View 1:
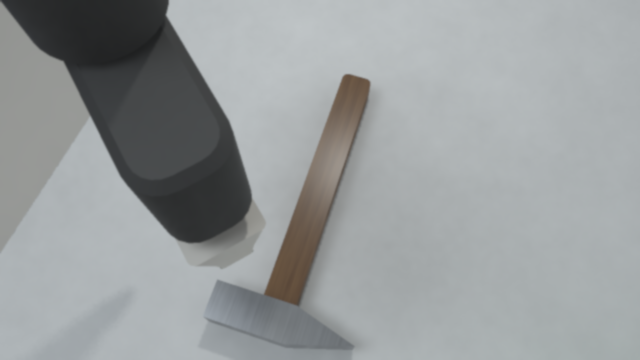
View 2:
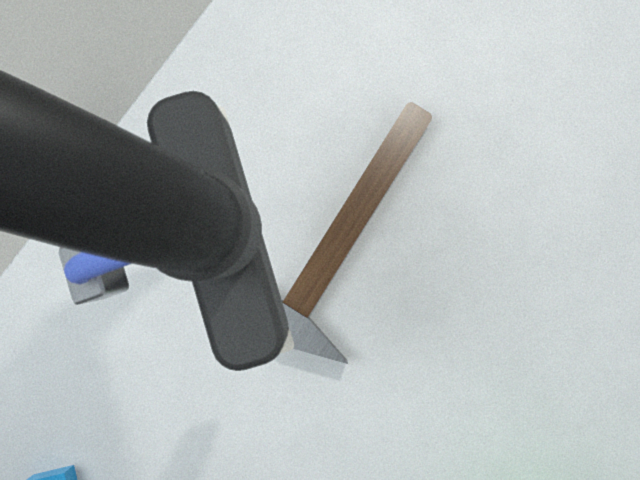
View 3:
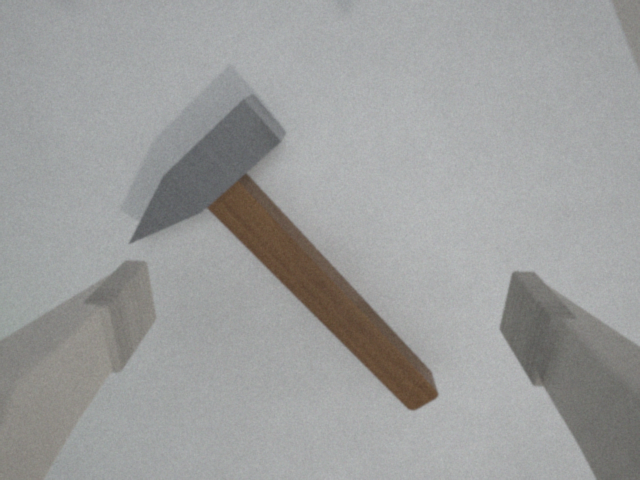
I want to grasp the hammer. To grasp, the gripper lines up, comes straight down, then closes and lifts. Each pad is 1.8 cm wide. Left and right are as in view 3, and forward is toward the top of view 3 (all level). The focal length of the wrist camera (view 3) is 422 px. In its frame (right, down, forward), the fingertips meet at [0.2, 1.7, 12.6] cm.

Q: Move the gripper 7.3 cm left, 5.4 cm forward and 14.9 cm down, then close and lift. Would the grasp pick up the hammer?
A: No.
